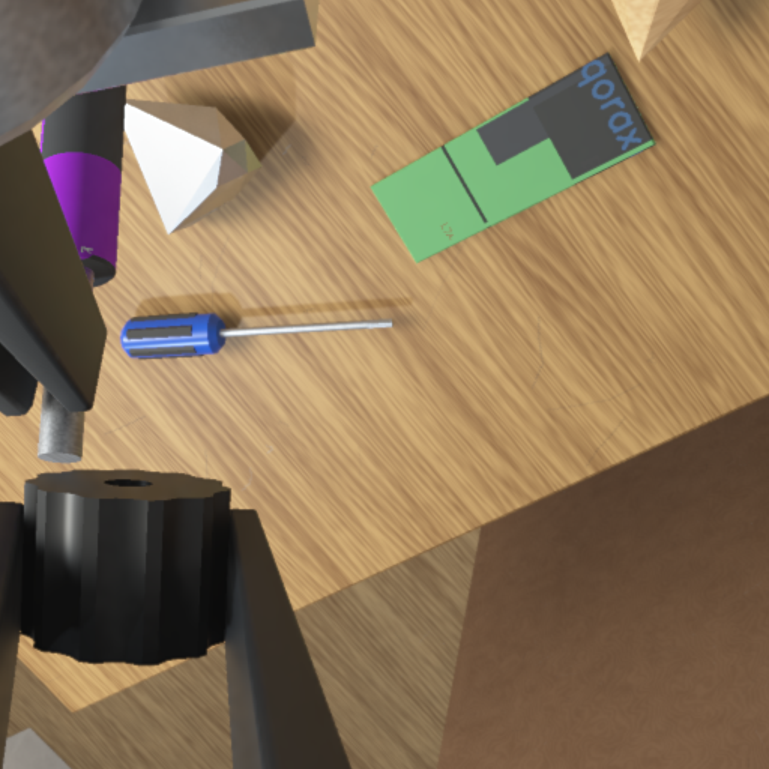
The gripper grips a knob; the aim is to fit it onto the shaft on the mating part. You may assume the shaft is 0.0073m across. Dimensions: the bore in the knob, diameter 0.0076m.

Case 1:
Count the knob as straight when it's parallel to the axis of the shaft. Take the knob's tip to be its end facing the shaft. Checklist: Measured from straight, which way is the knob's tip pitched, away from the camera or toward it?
The tip is pitched 20.2° toward the camera.

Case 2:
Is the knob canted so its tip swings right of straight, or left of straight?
Left

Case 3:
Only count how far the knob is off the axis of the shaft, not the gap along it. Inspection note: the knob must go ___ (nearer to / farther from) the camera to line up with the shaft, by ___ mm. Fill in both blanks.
Farther from, 10.8 mm

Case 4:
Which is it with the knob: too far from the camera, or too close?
Too close to the camera, 10.8 mm.

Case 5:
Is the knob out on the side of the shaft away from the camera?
No

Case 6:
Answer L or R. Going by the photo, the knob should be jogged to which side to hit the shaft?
L
